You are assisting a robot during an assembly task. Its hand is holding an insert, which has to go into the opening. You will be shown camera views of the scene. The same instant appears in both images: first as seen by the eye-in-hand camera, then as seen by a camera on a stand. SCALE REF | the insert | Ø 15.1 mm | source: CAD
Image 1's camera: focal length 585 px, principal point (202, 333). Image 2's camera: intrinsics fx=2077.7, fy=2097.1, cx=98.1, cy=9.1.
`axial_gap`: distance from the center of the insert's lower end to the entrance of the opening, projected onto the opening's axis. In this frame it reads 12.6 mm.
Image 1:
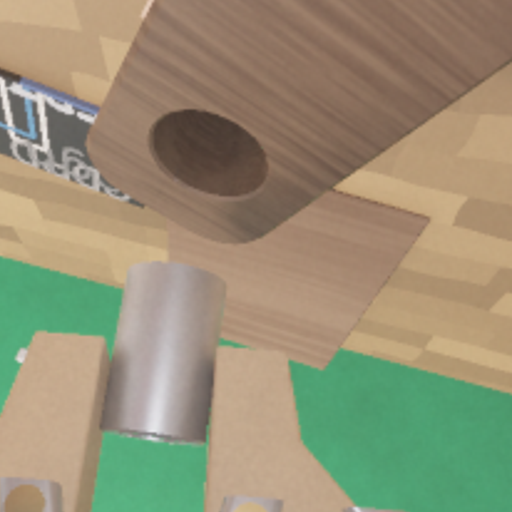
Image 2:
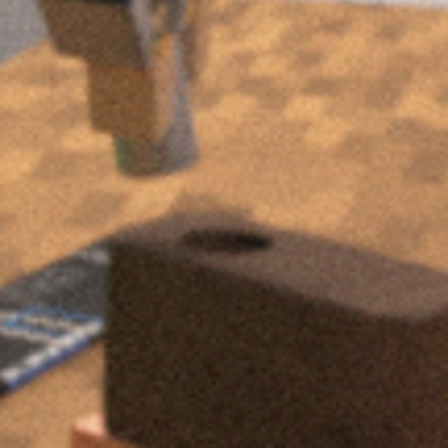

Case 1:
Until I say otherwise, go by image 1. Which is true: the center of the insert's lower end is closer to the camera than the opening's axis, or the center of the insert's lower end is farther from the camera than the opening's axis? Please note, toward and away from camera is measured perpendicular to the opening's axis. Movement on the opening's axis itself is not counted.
farther

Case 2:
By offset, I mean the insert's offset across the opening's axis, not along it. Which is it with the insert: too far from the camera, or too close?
Too far from the camera, 13 mm.

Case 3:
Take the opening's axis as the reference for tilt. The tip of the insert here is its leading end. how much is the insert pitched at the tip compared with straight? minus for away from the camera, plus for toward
+7°

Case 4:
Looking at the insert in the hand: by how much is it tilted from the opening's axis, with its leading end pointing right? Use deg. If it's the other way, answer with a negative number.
-12
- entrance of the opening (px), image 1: (208, 159)
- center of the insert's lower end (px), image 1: (177, 280)
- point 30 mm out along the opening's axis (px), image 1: (130, 353)
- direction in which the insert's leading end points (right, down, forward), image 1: [0.14, -0.96, 0.23]
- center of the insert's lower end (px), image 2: (158, 163)
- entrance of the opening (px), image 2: (225, 240)
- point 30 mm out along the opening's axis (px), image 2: (232, 74)
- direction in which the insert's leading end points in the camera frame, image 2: [0.18, 0.95, 0.27]
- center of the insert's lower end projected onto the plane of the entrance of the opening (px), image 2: (156, 231)
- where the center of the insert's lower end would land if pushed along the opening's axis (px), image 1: (203, 213)

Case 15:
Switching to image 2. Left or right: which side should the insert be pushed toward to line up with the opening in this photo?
right

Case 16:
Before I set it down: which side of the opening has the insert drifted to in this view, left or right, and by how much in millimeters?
Left, 12 millimeters
